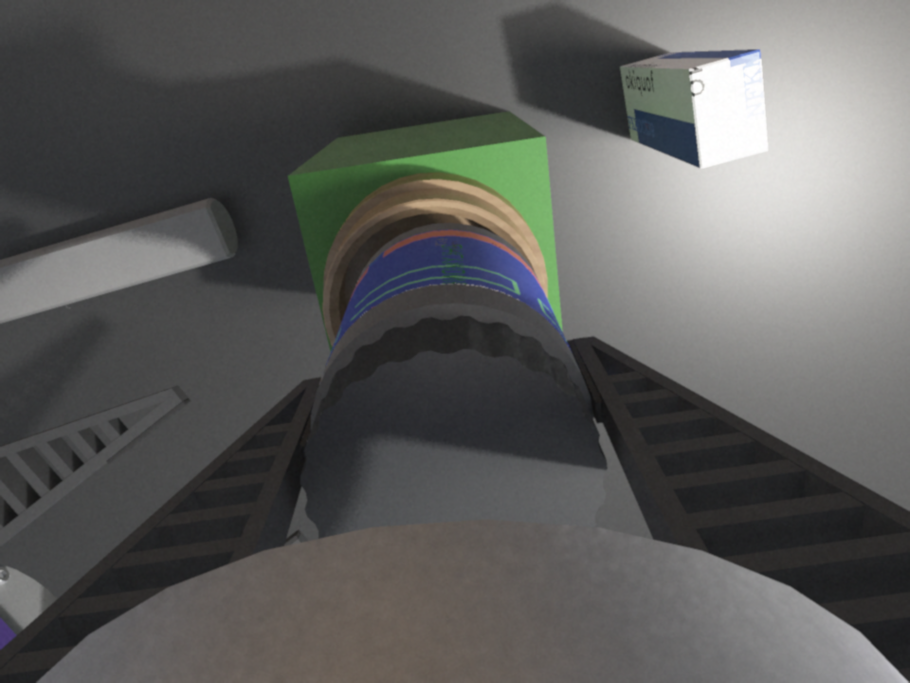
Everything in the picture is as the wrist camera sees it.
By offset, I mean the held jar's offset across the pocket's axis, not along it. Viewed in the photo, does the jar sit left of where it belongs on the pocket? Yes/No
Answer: No
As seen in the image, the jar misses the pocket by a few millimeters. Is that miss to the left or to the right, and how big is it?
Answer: To the right, 2.9 mm
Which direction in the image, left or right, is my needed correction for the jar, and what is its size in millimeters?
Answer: Left, 2.9 mm
